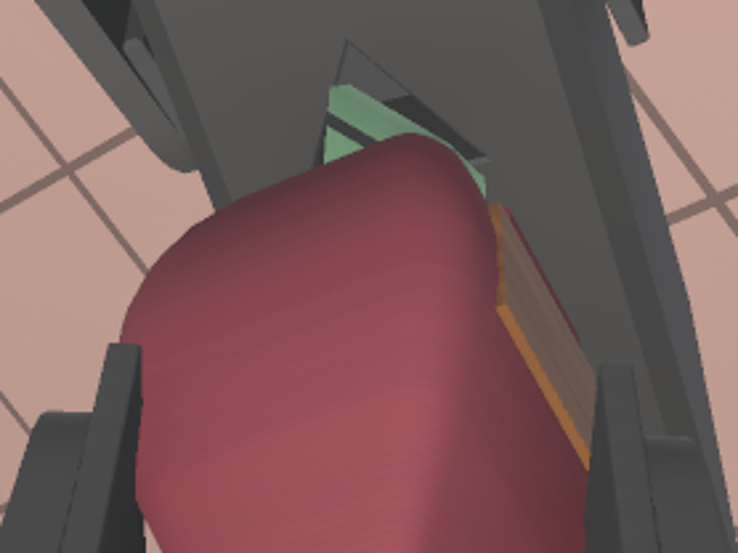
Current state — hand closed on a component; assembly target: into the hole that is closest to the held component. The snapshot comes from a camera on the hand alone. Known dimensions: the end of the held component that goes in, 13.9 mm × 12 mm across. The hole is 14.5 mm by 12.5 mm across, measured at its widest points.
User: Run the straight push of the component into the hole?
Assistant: Not yet. Turn the component 9.6° clockwise, as seen from its back end. Then guide it straight in.
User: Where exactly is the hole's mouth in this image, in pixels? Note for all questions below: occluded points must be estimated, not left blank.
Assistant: (380, 136)
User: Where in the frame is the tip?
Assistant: (379, 137)
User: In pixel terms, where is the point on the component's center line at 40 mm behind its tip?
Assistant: (365, 507)
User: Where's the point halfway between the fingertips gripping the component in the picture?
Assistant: (364, 496)
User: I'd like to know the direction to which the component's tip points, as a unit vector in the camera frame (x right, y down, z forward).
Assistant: [0.02, -0.41, 0.91]
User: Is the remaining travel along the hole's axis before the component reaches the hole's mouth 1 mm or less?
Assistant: Yes
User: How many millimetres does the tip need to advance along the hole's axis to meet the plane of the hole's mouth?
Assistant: 0.4 mm
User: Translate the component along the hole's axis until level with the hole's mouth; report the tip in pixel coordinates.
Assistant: (379, 135)
